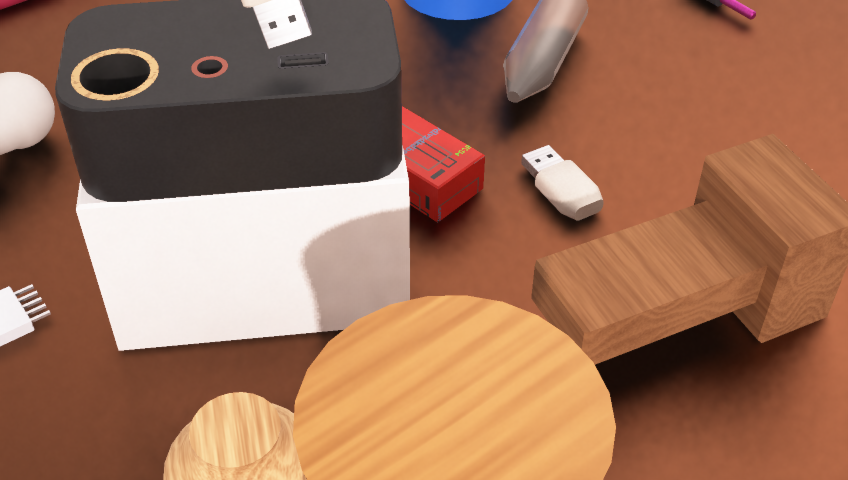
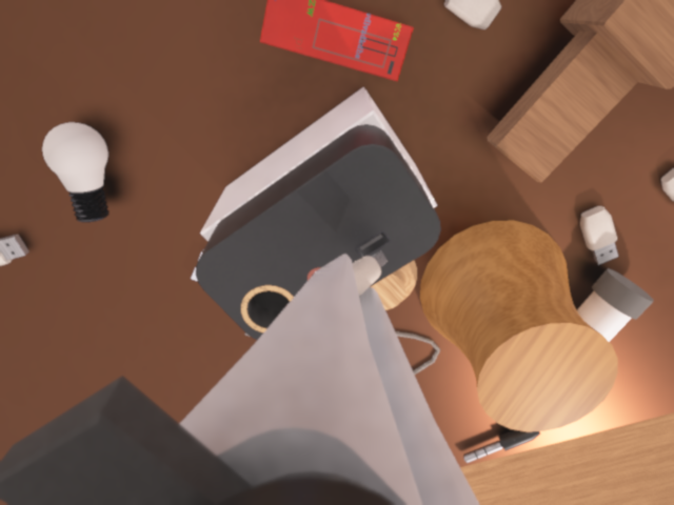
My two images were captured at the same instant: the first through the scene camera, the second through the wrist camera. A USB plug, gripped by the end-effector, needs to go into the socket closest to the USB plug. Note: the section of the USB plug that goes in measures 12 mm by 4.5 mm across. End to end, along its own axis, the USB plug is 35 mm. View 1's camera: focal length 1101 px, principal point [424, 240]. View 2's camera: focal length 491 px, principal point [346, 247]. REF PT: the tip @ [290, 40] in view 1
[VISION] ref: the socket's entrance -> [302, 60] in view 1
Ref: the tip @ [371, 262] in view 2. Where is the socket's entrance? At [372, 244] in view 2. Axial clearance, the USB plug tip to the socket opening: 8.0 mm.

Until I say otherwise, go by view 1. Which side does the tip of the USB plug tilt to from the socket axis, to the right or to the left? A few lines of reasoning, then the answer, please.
Tip at [290, 40]
10 mm back along its center line: [277, 4]
If it were straight, that would be at [287, 7]
The difference has a component of 10.0 px to the left
At about 3.92 px/mm, that's 10.0 / 3.92 = 2.6 mm
Its rear end leans asin(2.6 / 10) = 15° that way, so its tip points to the right
Final answer: Right

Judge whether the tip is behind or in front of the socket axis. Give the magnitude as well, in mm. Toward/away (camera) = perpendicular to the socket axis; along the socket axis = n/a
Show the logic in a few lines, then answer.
View 1: tip at [290, 40], socket at [302, 60]
View 2: tip at [371, 262], socket at [372, 244]
Let g be the gap along the axis, d the offset away from view 1's camera, and s the offset to the right in view 1
s ≈ -2.7 mm
In view 1 it looks 5.3 mm out along the axis: 0.81 g + 0.58 d = 5.3
In view 2 it looks 6.3 mm out along the axis: 0.45 g - 0.81 d - 0.38 s = 6.3
Solving: g = 8.0 mm, d = -2.1 mm
Final answer: In front, 2.1 mm

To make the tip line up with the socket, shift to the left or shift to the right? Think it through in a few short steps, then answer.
Tip at [290, 40], socket at [302, 60]
Gap along the axis ≈ 8.0 mm
Pushed straight in, it lands at [293, 65]
Its miss has a component of 10.3 px to the left
Scale that way ≈ 3.75 px/mm
Offset = 10.3 / 3.75 = 2.7 mm
Final answer: Right

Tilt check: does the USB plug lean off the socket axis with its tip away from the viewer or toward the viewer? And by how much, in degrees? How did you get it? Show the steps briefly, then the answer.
If it were straight, the USB plug would be seen about 56° from end-on
It's seen about 78° from end-on
Its rear end leans 78 - 56 = 22° away from the viewer, so its tip points toward the viewer
Final answer: Toward, 22°

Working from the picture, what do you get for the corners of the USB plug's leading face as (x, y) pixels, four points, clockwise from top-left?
[269, 45], [312, 31], [312, 35], [268, 49]

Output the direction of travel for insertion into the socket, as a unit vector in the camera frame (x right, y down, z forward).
[0.00, 0.71, 0.71]

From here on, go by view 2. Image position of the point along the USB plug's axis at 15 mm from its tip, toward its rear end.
[356, 276]

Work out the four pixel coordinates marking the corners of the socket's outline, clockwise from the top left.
[355, 248], [382, 231], [389, 240], [362, 257]

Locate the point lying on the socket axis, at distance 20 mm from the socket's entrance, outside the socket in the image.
[377, 270]

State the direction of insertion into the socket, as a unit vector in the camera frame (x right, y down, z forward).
[-0.03, -0.44, 0.90]

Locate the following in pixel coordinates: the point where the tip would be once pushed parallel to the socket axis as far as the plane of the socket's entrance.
[369, 252]
